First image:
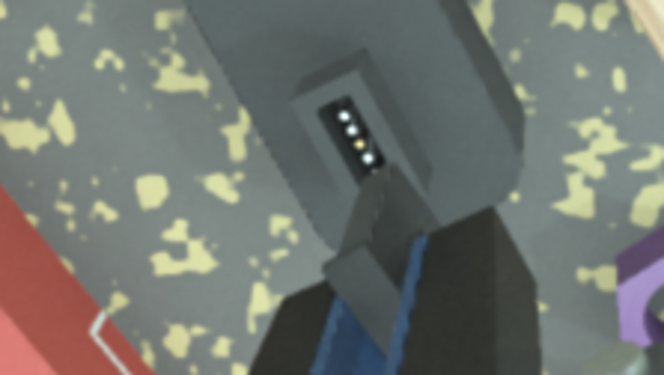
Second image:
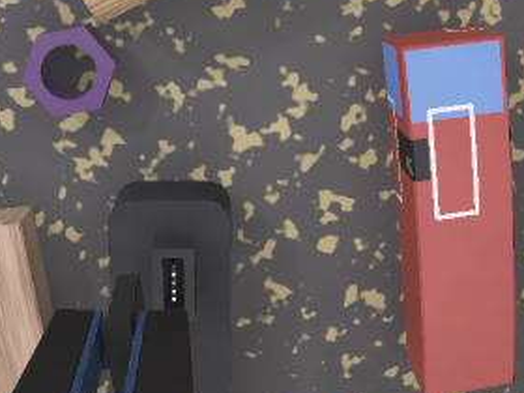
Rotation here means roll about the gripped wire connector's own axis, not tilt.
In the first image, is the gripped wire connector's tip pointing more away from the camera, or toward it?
away

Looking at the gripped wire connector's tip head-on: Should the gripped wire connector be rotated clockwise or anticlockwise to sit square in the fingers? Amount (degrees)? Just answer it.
anticlockwise, 7°

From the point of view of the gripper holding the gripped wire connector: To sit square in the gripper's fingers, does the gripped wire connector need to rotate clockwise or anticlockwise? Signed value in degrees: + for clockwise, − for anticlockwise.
7
